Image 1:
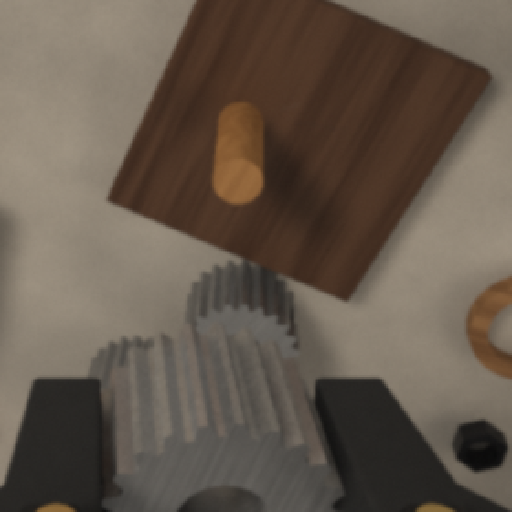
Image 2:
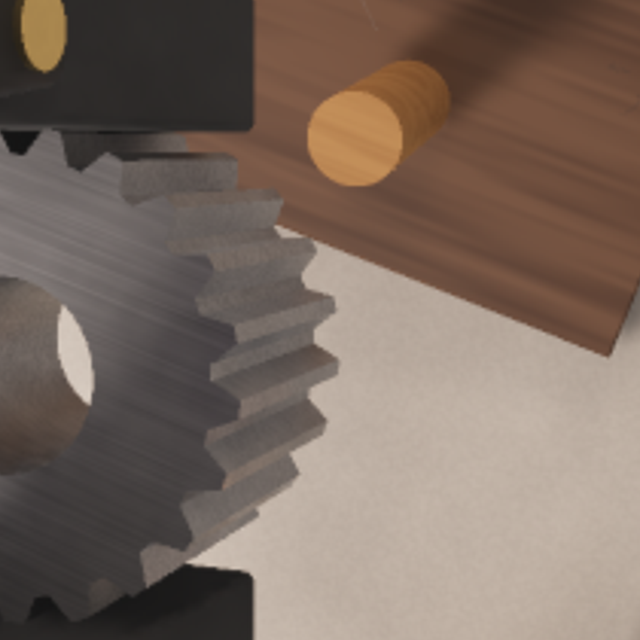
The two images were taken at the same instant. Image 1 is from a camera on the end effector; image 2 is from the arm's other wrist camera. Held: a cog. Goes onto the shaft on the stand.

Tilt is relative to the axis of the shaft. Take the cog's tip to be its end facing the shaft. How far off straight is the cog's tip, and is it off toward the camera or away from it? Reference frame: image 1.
2°, away from the camera
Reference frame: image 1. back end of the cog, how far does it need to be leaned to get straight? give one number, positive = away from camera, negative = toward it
+2°
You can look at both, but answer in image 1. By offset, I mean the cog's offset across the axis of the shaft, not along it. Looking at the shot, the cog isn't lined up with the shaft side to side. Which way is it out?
Left
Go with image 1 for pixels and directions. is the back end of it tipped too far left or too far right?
right
